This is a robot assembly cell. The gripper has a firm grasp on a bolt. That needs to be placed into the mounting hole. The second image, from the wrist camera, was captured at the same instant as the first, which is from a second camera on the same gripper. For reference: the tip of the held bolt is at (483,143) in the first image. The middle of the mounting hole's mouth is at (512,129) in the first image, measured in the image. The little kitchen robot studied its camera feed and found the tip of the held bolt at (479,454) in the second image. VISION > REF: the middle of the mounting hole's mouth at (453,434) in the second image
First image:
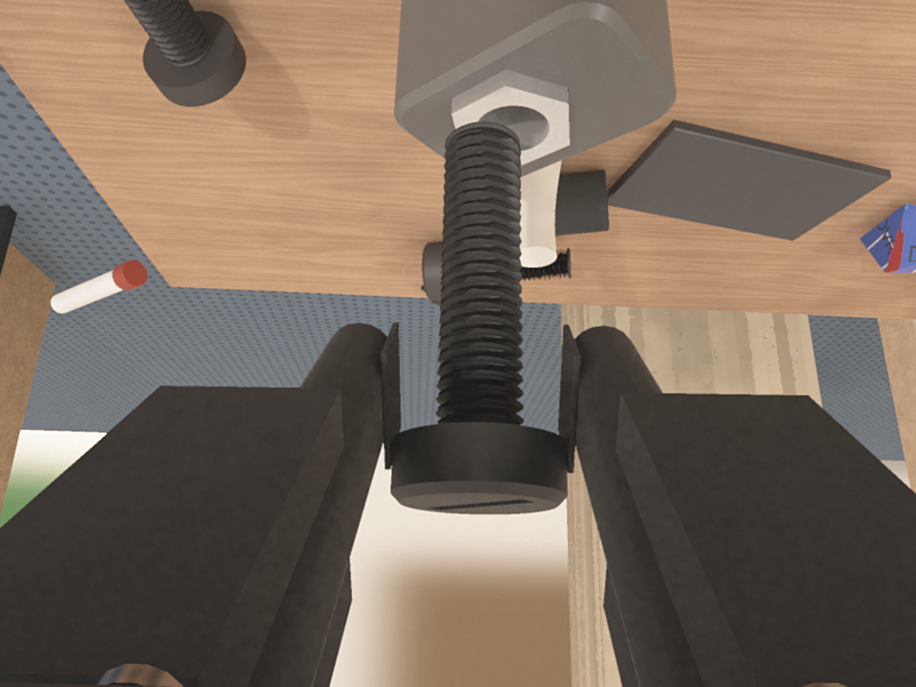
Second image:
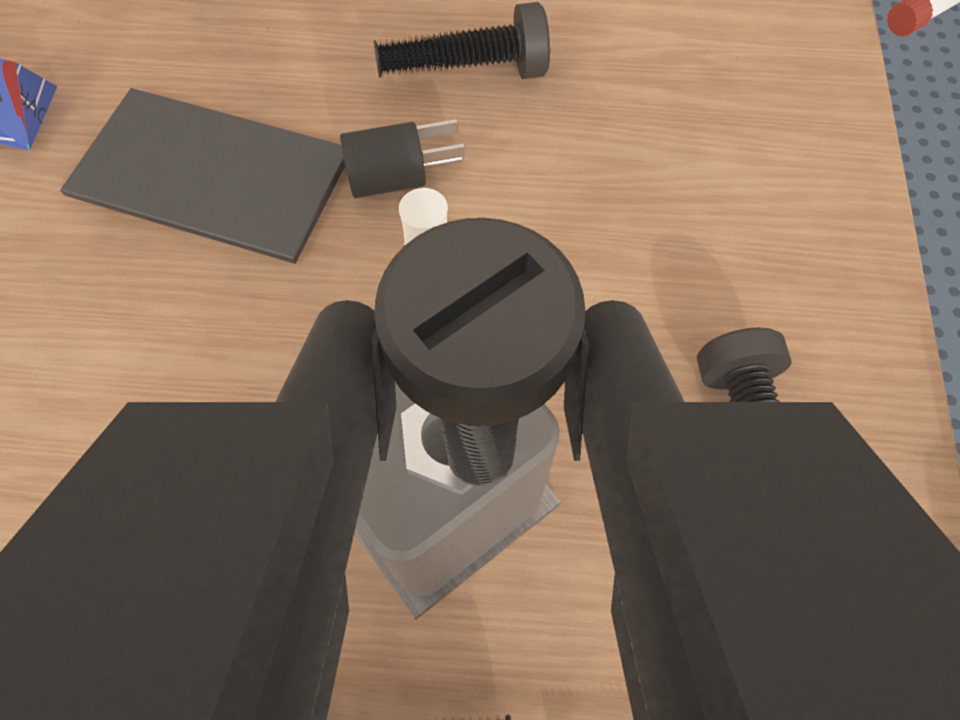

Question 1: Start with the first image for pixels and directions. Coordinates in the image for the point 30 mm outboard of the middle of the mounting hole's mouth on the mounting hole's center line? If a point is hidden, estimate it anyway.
(512,250)
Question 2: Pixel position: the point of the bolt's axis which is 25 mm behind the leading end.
(481,251)
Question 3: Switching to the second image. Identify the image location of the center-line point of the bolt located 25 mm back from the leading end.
(479,417)
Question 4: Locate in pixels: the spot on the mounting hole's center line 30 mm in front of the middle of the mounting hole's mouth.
(449,388)
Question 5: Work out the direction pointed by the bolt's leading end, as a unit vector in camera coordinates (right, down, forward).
[0.00, 0.41, 0.91]
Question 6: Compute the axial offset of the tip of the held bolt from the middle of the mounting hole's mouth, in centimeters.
0.96
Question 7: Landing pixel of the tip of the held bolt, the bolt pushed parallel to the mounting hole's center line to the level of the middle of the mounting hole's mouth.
(479,465)
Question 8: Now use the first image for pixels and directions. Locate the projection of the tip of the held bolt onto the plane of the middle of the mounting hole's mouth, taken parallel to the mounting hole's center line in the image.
(483,105)
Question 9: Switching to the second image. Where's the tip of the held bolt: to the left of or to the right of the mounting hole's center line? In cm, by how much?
0.60 cm right
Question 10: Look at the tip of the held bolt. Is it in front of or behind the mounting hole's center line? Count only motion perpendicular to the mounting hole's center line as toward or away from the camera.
in front
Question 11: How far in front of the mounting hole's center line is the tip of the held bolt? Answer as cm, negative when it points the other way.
+0.85
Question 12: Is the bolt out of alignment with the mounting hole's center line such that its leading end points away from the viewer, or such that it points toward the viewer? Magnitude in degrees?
0°
